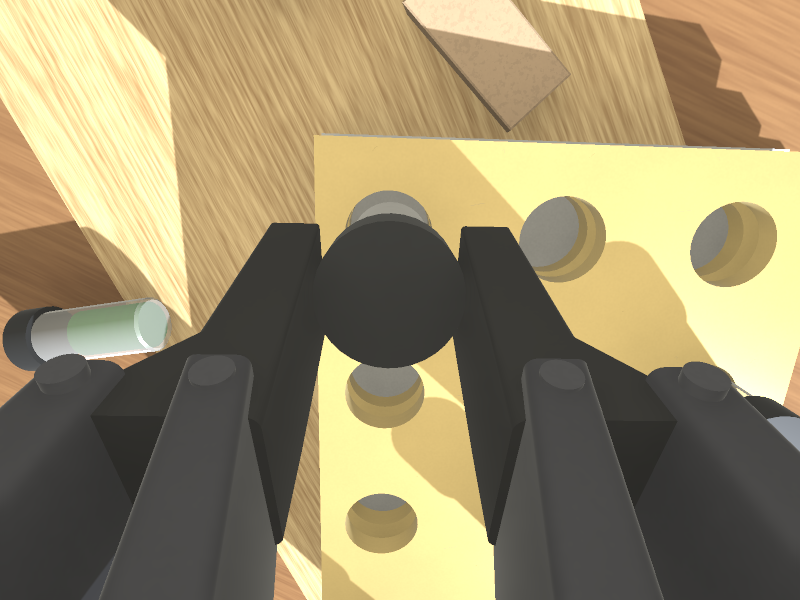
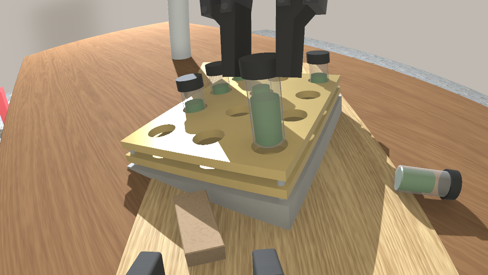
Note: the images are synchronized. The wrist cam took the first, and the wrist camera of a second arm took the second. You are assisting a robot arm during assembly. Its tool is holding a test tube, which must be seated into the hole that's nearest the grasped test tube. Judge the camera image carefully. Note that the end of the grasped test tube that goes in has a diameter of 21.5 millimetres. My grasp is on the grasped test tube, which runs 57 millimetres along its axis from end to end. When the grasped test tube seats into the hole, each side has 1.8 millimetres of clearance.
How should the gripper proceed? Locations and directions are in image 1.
It's lined up and straight, so push it straight in.
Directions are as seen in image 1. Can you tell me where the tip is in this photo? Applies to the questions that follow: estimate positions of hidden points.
(390, 240)
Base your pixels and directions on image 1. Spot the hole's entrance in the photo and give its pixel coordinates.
(388, 235)
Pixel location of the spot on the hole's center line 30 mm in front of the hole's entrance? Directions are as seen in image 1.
(387, 256)
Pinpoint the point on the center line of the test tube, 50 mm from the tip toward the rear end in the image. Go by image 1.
(389, 286)
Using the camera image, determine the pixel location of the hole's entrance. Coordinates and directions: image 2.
(269, 144)
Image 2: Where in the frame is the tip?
(269, 141)
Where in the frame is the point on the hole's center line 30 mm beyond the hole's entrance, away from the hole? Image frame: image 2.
(265, 103)
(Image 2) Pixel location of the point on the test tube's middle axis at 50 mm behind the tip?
(261, 68)
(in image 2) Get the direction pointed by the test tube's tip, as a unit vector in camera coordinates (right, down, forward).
[0.13, 0.88, 0.46]
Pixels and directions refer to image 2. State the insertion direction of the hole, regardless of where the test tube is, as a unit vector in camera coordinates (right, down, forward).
[0.13, 0.88, 0.46]
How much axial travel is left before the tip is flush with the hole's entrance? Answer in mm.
1.9 mm
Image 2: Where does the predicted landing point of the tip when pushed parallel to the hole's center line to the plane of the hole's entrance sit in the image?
(269, 143)
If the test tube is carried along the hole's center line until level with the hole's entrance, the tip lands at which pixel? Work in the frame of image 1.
(390, 239)
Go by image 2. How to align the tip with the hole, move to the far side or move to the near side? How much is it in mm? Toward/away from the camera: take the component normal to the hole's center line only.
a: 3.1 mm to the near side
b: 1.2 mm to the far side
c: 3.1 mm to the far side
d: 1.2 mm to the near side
d
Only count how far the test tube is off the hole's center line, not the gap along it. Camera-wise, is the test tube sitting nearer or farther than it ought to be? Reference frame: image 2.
farther
